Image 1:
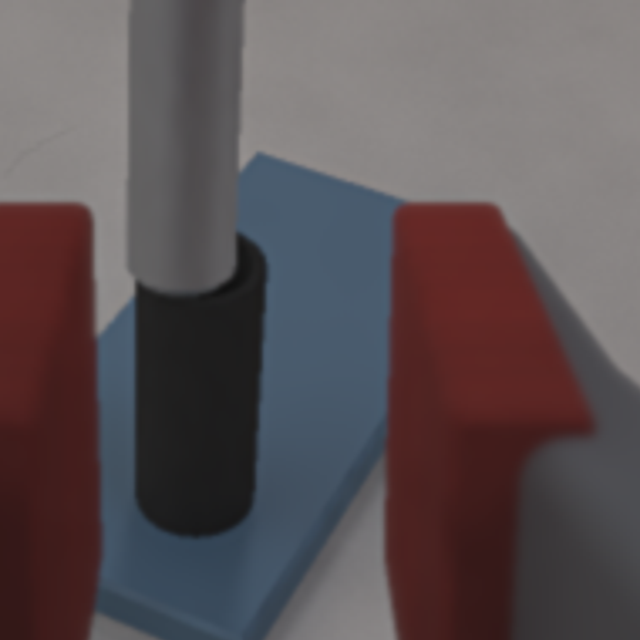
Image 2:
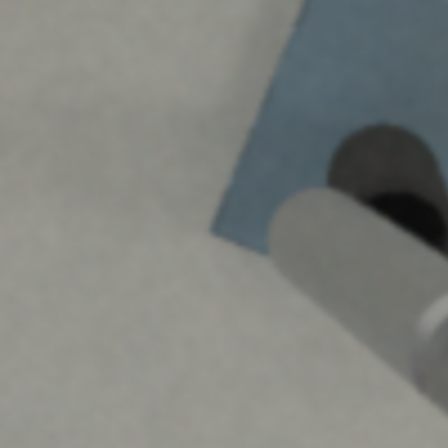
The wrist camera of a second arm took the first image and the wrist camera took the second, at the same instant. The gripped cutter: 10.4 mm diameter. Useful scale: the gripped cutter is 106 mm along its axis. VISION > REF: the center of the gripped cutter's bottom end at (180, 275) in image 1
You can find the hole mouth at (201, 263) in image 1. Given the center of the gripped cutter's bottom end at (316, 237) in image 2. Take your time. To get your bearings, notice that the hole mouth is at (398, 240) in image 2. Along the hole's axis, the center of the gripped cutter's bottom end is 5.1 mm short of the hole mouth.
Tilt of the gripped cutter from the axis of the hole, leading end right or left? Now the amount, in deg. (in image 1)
0°

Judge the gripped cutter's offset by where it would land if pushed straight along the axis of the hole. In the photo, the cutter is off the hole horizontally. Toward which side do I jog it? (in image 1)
The right side

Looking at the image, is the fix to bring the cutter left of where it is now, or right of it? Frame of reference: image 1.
The fix is to bring it right.

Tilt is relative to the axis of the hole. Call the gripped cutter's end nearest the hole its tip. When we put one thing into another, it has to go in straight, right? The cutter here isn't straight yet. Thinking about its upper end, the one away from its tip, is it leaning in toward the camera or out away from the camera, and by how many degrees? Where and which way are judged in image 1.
Out away from the camera, 15 degrees.

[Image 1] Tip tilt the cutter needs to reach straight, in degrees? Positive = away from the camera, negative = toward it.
+15°

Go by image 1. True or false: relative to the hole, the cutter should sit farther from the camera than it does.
True

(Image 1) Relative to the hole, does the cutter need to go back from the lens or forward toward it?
Back from the lens, 8.1 mm.
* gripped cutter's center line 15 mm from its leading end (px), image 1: (184, 129)
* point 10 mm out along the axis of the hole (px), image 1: (203, 184)
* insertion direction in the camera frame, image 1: [-0.03, 0.76, 0.65]
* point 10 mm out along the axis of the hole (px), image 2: (403, 262)
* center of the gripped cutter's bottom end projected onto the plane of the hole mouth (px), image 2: (316, 226)
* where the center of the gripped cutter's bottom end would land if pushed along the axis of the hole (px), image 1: (179, 316)

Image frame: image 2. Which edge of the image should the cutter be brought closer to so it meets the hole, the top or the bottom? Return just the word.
bottom
